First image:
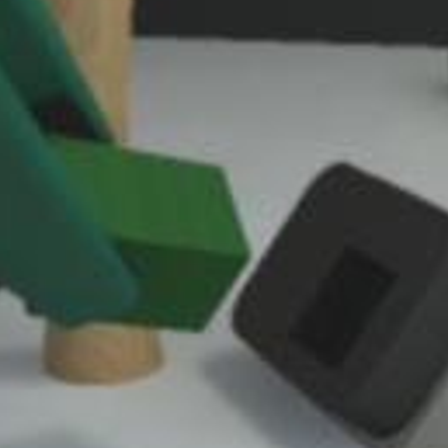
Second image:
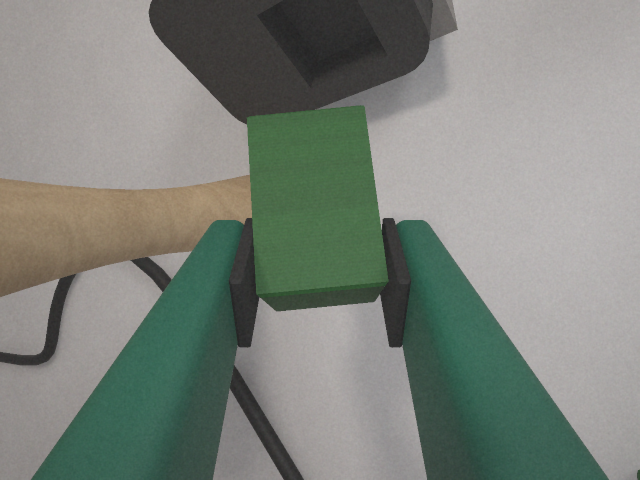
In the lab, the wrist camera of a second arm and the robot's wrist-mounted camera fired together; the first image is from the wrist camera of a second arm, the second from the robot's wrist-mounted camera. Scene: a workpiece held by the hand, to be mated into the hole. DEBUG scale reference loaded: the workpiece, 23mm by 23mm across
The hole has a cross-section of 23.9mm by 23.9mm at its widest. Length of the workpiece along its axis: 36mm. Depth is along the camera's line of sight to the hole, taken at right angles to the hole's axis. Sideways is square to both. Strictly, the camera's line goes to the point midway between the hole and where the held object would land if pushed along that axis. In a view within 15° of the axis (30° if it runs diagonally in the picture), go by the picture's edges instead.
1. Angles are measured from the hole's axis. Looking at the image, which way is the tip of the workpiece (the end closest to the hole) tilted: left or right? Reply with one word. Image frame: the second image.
left
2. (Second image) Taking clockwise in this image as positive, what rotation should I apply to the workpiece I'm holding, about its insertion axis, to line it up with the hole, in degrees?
-32°
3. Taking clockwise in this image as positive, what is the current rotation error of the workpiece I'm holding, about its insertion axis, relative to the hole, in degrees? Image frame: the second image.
+32°
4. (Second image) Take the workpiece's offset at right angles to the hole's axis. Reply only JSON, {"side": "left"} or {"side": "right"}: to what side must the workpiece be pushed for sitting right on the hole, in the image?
{"side": "left"}
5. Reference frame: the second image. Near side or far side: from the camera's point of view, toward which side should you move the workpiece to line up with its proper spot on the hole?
Near side
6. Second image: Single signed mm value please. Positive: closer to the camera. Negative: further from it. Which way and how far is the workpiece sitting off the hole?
-2.9
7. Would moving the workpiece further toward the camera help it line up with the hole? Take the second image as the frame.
Yes
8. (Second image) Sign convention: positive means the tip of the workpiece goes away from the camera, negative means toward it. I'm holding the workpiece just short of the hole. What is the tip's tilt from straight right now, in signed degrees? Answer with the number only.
-12
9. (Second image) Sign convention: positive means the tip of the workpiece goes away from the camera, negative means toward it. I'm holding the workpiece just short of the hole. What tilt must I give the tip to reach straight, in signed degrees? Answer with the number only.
12
